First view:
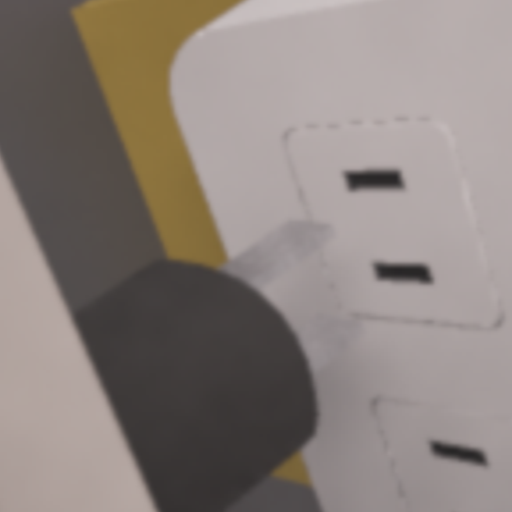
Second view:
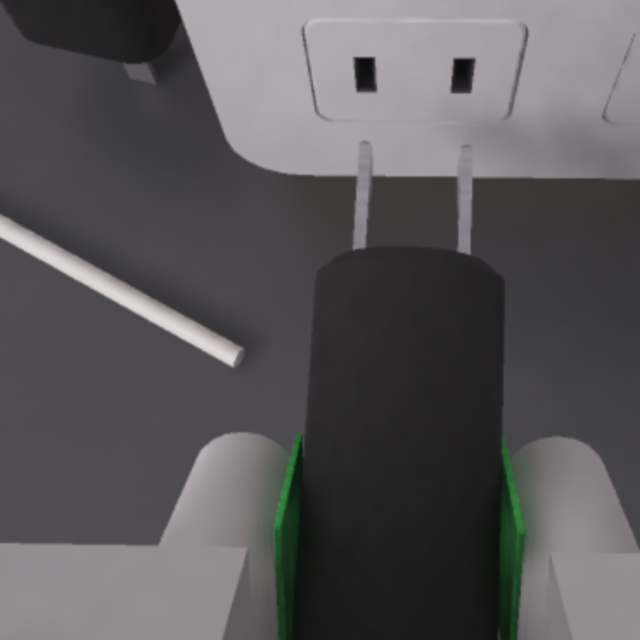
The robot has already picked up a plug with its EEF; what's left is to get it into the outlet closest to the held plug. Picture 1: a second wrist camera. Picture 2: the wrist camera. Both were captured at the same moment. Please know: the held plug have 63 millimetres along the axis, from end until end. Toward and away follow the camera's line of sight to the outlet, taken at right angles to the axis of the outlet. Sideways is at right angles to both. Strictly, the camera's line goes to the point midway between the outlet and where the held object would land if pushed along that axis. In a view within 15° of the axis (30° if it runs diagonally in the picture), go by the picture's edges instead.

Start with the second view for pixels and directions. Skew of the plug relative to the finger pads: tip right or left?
right
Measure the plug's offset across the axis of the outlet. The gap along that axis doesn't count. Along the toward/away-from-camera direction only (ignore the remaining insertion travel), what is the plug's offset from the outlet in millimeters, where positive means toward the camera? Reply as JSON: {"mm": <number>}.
{"mm": -1.8}
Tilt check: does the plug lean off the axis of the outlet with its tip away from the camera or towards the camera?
towards
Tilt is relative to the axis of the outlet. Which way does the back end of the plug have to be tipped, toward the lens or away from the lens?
Toward the lens
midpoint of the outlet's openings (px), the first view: (387, 227)
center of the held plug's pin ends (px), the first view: (329, 274)
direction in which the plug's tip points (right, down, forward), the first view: [0.80, -0.47, 0.38]
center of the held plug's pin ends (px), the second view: (415, 151)
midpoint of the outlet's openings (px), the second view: (414, 75)
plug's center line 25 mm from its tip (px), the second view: (407, 344)
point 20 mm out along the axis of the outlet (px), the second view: (412, 213)
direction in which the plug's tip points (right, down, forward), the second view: [0.05, -0.98, 0.20]
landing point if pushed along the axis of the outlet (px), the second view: (416, 83)
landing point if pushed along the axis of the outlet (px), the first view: (375, 229)
